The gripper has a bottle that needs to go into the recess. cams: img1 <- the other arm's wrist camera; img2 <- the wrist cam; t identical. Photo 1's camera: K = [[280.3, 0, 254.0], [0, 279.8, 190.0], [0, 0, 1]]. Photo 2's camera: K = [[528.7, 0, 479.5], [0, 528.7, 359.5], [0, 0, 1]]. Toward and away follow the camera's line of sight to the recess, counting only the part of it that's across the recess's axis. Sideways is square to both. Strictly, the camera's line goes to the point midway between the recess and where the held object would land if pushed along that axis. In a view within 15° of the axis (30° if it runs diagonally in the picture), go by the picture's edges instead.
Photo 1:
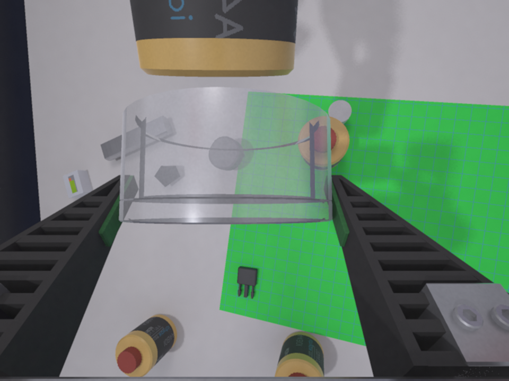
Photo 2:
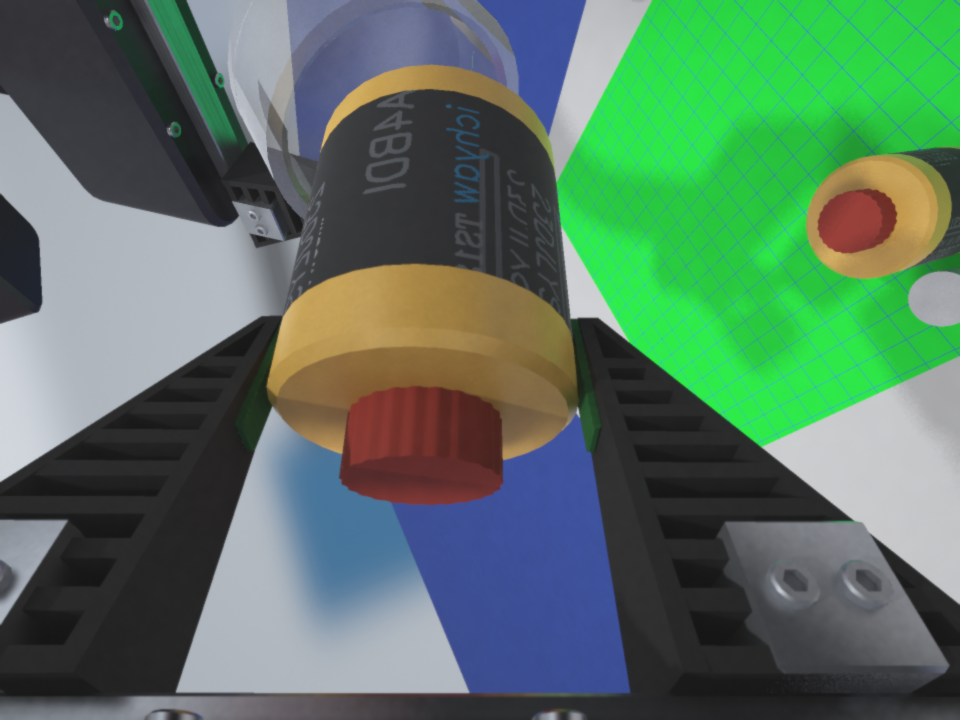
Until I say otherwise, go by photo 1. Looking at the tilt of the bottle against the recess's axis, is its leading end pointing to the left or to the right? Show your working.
Leading end at (219, 73)
20 mm back along its center line: (216, 13)
If it were straight, that would be at (219, 24)
The difference has a component of 2.4 px to the left
At about 2.68 px/mm, that's 2.4 / 2.68 = 0.9 mm
Its back end leans asin(0.9 / 20) = 3° that way, so its leading end points to the right
Final answer: Right
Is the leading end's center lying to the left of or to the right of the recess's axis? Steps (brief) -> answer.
Leading end at (219, 73), recess at (229, 129)
Gap along the axis ≈ 22.4 mm
Pushed straight in, it lands at (218, 129)
Its miss has a component of 11.0 px to the left
Scale that way ≈ 2.62 px/mm
Offset = 11.0 / 2.62 = 4.2 mm
Final answer: Left
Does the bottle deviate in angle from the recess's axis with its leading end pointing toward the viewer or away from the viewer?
Away
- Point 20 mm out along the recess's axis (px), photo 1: (230, 79)
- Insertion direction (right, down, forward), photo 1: [0.00, 1.00, -0.07]
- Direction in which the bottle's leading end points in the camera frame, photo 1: [-0.01, 0.91, 0.42]
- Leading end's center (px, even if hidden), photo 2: (439, 171)
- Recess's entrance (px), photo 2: (404, 136)
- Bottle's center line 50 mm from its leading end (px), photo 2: (430, 337)
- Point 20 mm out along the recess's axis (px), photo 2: (436, 179)
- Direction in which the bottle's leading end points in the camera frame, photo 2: [0.00, -0.86, 0.50]
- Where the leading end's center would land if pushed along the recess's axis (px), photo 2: (402, 122)
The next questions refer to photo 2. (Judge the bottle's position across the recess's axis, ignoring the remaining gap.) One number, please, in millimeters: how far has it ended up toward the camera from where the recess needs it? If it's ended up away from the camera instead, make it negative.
+3.8 mm
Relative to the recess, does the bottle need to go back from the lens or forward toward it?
Back from the lens, 3.8 mm.
